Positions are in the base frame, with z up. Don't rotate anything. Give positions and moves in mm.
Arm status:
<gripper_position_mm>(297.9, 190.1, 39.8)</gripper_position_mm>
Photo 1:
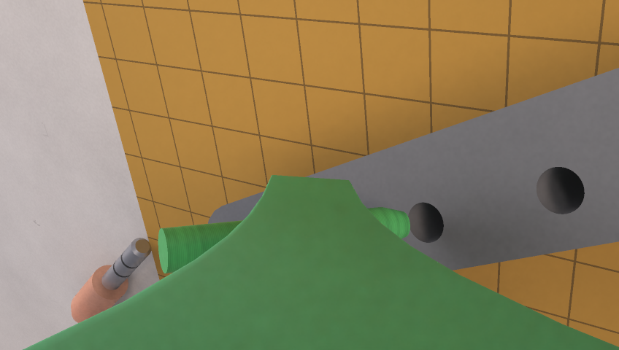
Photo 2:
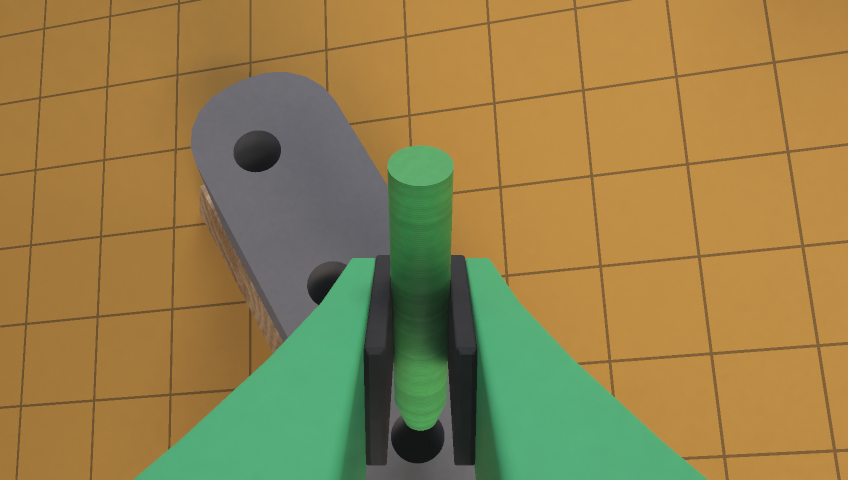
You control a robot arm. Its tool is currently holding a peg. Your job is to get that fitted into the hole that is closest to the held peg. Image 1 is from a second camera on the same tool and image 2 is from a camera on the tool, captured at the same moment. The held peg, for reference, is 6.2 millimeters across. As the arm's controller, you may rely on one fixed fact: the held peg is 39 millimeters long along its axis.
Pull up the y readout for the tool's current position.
190.1
